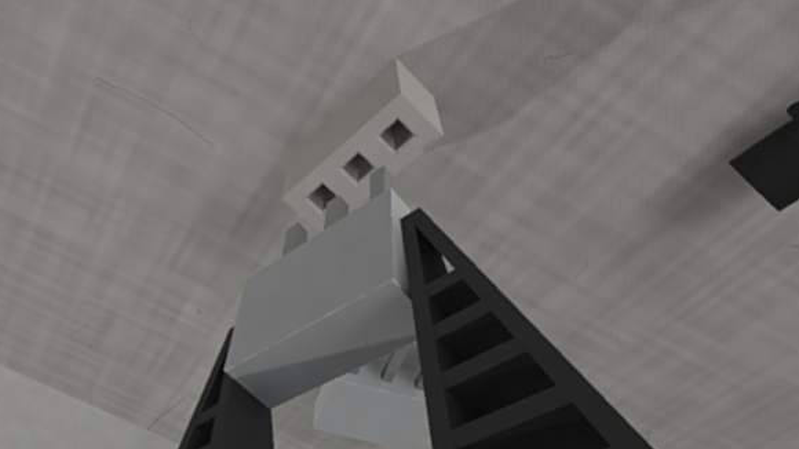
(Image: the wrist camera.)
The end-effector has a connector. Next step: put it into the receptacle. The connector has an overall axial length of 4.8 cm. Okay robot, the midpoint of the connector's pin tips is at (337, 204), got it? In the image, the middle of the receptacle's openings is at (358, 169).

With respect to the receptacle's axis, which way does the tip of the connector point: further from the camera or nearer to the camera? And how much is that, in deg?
nearer, 2°
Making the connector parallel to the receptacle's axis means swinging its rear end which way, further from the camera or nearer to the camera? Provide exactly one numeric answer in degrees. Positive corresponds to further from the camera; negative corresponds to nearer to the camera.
-2
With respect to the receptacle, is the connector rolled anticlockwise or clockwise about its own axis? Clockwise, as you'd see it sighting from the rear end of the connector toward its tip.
clockwise
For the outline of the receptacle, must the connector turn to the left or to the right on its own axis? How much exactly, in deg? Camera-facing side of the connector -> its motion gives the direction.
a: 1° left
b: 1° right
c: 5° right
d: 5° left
d
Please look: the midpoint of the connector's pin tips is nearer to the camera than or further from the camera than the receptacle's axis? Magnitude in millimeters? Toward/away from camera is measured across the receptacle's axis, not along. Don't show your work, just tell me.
0 mm
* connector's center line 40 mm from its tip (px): (327, 321)
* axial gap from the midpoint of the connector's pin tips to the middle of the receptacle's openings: 17 mm
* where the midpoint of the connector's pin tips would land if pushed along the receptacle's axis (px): (338, 170)
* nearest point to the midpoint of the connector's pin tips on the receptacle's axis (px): (358, 203)
